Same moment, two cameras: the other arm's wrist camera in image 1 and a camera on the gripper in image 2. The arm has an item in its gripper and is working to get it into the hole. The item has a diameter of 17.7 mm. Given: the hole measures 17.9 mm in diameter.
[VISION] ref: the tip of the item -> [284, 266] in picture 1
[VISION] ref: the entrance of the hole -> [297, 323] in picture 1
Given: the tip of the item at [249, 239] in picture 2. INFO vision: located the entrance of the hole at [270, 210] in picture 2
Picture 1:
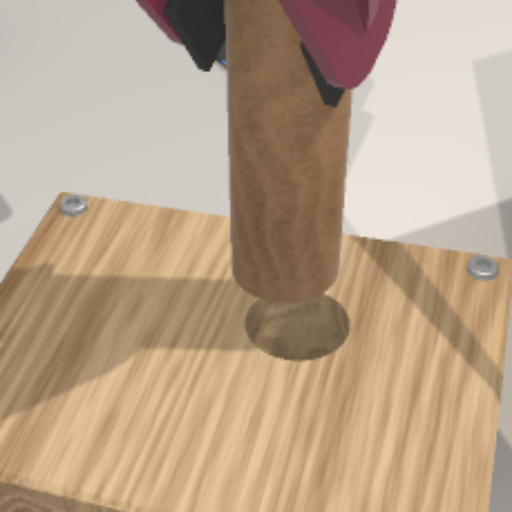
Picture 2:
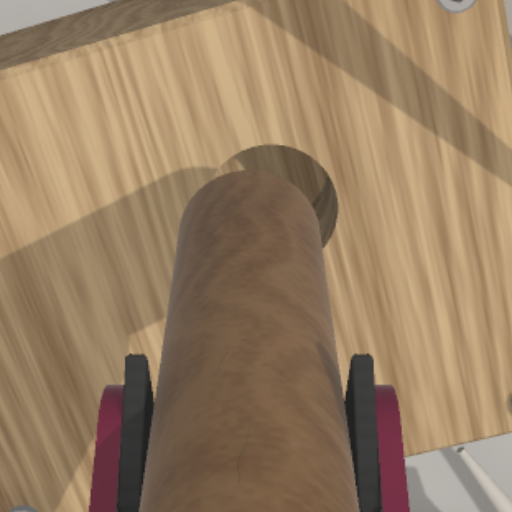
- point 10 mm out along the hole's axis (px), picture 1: [298, 279]
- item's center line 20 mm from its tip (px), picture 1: [287, 166]
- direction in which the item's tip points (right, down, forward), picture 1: [0.06, 0.72, 0.69]
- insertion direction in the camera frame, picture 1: [0.06, 0.72, 0.69]
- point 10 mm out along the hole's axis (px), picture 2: [272, 239]
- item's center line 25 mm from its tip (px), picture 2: [249, 328]
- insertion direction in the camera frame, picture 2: [0.00, -0.51, 0.86]
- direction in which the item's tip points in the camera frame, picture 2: [0.00, -0.51, 0.86]
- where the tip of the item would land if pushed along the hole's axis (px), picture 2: [249, 207]
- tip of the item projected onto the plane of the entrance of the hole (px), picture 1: [283, 315]
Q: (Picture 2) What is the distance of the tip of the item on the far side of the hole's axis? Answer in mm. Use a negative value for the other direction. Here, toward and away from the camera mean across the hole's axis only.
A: -1
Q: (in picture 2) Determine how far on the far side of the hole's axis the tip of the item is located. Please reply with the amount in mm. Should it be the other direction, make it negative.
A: -1
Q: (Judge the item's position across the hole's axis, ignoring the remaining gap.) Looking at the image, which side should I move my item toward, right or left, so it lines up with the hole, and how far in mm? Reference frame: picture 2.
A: Right, 3 mm
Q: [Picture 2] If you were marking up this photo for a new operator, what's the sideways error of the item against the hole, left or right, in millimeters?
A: Left, 3 mm
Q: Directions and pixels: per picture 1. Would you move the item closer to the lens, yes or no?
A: Yes
